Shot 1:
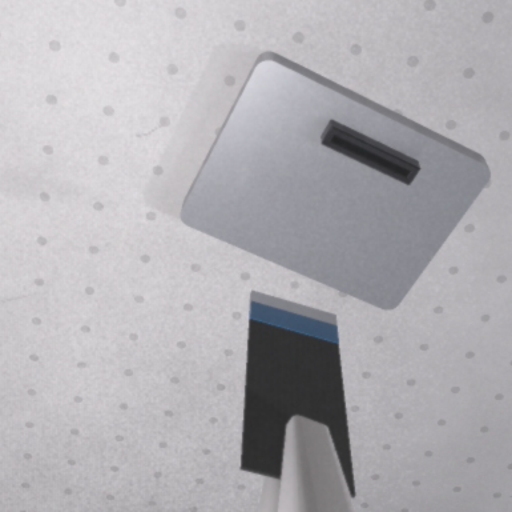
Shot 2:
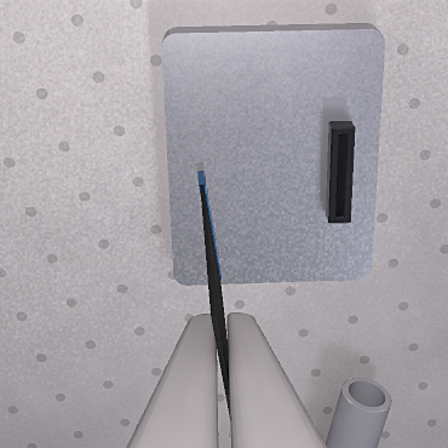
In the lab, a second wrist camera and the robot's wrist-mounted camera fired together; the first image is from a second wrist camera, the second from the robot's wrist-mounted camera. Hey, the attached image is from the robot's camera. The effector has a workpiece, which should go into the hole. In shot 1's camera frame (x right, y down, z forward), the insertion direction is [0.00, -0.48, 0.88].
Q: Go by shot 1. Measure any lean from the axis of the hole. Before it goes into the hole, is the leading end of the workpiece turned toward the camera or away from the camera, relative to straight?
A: away

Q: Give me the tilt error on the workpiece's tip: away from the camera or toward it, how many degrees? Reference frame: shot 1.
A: Away from the camera, 2°

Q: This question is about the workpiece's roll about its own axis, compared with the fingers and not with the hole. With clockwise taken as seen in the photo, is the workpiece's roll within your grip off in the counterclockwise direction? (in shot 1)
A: Yes

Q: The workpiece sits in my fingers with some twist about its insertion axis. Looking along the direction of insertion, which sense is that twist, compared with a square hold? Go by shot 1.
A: Counterclockwise

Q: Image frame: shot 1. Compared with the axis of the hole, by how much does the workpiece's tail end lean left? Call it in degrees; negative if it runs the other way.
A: -1

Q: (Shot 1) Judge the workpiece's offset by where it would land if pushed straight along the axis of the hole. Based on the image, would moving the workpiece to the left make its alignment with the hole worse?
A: Yes

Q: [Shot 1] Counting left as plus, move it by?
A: -20.3 mm

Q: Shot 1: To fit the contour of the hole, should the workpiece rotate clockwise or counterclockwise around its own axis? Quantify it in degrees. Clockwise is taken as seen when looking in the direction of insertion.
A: 7° clockwise

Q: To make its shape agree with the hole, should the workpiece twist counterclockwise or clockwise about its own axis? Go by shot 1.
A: Clockwise

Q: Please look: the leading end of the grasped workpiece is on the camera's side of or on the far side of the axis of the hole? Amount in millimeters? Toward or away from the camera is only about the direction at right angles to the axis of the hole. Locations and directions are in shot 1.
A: 22.8 mm to the far side
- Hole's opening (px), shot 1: [371, 157]
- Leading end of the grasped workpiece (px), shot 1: [293, 304]
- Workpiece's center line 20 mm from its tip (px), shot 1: [295, 363]
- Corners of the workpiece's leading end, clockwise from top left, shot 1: [251, 289], [336, 314], [334, 318], [250, 294]
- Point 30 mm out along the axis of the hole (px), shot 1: [384, 225]
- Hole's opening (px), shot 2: [341, 177]
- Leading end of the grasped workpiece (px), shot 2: [208, 208]
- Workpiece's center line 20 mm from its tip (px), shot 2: [213, 261]
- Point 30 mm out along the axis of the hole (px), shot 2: [367, 242]
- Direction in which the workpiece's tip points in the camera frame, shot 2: [-0.09, -0.37, 0.93]
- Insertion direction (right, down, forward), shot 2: [-0.04, -0.37, 0.93]
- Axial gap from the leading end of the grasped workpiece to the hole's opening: 23.4 mm
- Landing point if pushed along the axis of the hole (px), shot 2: [208, 161]
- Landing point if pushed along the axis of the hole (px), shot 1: [293, 245]

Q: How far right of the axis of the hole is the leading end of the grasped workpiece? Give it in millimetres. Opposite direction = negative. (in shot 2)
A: -28.7

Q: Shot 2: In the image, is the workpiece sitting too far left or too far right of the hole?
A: Left
